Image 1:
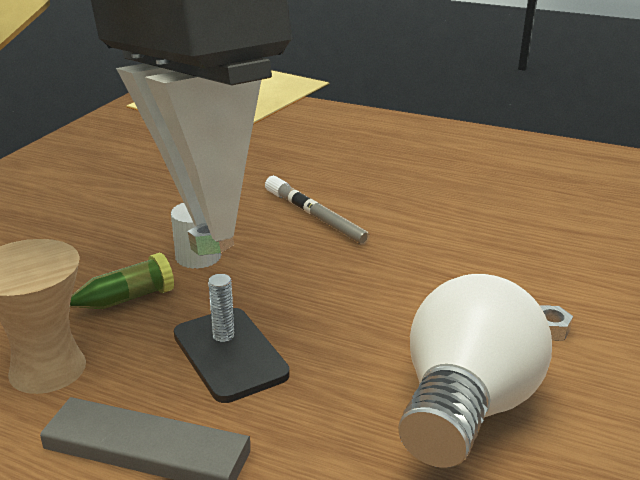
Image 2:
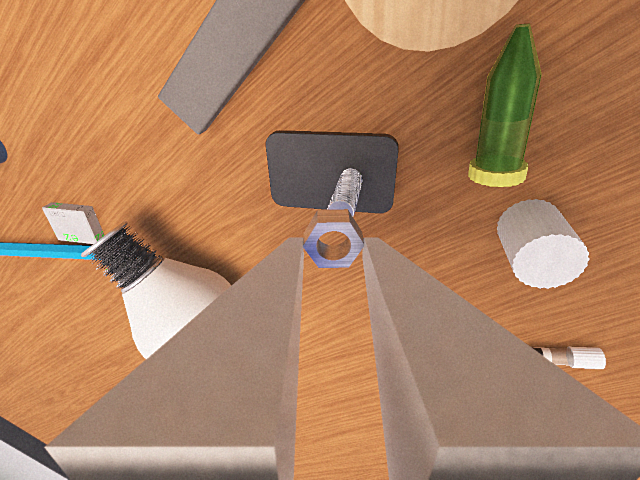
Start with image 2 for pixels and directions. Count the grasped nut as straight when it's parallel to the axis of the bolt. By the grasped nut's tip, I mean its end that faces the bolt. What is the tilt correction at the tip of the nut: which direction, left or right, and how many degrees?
Right, 10.9°
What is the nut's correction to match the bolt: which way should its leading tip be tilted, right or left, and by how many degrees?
Right, 10.9 degrees
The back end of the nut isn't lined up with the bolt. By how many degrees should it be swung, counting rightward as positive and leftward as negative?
-10.9°
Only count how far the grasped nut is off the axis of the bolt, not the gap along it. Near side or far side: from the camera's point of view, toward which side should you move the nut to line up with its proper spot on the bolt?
Far side
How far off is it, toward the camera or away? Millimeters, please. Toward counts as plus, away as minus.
+2 mm
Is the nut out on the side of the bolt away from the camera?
No
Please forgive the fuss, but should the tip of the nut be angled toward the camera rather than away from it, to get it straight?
Yes
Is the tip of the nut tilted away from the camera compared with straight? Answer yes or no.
yes
